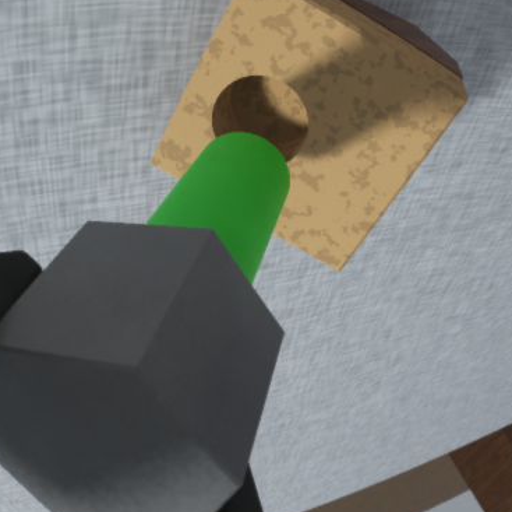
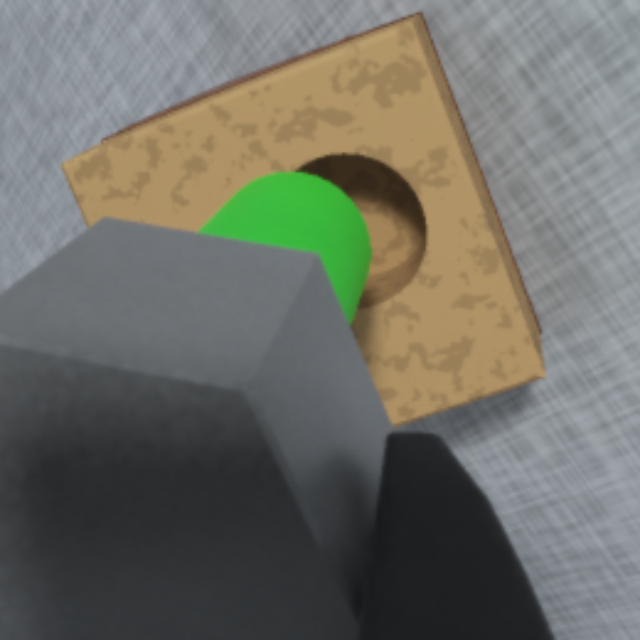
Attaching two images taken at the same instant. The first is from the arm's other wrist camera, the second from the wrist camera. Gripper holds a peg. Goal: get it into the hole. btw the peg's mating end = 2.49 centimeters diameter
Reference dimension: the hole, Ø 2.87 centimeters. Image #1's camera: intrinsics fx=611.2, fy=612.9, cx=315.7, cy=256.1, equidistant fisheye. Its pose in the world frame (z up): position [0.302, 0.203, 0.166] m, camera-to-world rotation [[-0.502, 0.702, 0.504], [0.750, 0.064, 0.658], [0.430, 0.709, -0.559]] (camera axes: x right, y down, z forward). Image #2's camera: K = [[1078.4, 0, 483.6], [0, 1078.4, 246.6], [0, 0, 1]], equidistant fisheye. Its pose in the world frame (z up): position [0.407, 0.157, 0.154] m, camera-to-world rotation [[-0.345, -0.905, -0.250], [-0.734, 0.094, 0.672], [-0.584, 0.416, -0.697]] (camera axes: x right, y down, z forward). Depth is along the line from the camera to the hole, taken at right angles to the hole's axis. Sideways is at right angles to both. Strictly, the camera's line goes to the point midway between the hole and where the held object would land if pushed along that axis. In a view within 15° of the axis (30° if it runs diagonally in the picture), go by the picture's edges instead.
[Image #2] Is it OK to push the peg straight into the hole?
No. Shift the peg 6.5 mm right. Then slide it straight in.
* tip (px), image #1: (242, 177)
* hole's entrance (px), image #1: (259, 123)
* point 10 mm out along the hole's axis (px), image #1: (251, 135)
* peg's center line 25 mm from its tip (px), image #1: (216, 223)
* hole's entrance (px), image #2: (346, 232)
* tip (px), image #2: (292, 250)
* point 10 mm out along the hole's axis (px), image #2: (339, 248)
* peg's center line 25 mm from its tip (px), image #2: (260, 301)
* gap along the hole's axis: 24.2 mm
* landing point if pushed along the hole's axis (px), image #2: (315, 213)
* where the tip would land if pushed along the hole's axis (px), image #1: (262, 144)
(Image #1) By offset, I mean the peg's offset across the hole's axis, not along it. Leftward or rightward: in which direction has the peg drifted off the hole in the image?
Rightward
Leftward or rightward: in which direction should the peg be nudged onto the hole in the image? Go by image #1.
Leftward
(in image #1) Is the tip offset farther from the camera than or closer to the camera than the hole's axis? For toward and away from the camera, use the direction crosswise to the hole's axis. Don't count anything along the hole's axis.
farther
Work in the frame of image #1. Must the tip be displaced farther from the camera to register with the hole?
no
